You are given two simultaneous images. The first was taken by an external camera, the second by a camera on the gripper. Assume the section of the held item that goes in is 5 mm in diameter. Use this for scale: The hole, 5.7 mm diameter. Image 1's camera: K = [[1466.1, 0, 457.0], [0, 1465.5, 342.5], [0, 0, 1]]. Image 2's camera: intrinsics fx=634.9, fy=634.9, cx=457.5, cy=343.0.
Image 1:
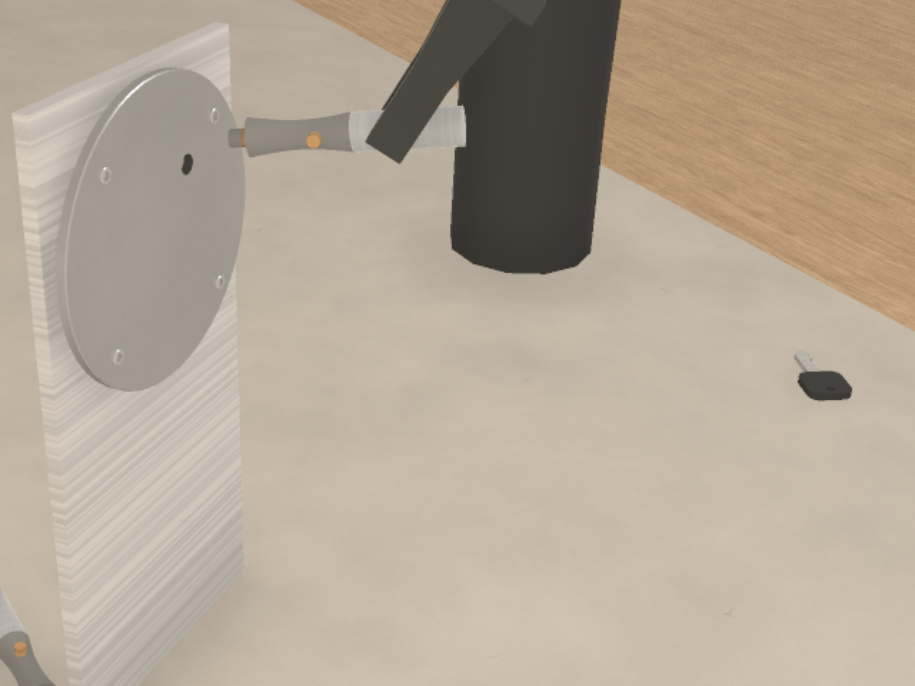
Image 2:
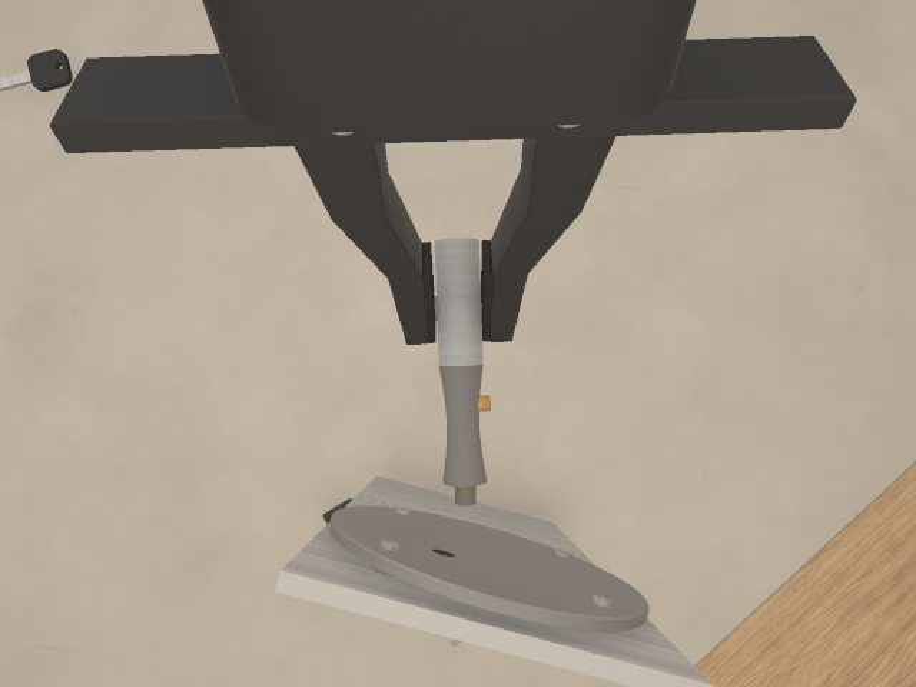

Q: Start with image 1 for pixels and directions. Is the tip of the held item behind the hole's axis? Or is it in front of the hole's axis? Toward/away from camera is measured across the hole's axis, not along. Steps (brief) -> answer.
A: Image 1: tip at (230, 138), hole at (187, 164)
Image 2: tip at (465, 503), hole at (443, 552)
Let g be the gap along the axis, d the offset away from image 1's camera, and s the offset downward in image 1
s ≈ -9.2 mm
In image 1 it looks 9.9 mm out along the axis: 0.87 g + 0.5 d + 0.01 s = 9.9
In image 2 it looks 2.3 mm across the axis (right is positive): -0.94 d + 0.35 s = 2.3
Solving: g = 14.9 mm, d = -5.9 mm
=> In front
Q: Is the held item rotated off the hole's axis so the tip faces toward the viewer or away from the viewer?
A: Toward
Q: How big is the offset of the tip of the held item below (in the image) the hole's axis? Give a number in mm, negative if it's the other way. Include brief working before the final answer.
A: Tip at (230, 138), hole at (187, 164)
Gap along the axis ≈ 14.9 mm
Pushed straight in, it lands at (182, 129)
Its miss has a component of 33.6 px toward the top of the picture
Scale that way ≈ 3.66 px/mm
Offset = 33.6 / 3.66 = 9.2 mm
=> -9.2
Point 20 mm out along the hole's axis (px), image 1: (250, 177)
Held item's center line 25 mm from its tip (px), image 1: (321, 133)
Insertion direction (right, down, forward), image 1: [-0.92, -0.21, 0.32]
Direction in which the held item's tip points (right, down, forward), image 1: [-0.99, 0.03, 0.12]
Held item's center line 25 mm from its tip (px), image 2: (462, 400)
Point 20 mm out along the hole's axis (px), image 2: (462, 476)
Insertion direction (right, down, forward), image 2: [-0.25, 0.96, -0.11]
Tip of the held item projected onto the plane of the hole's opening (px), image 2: (449, 564)
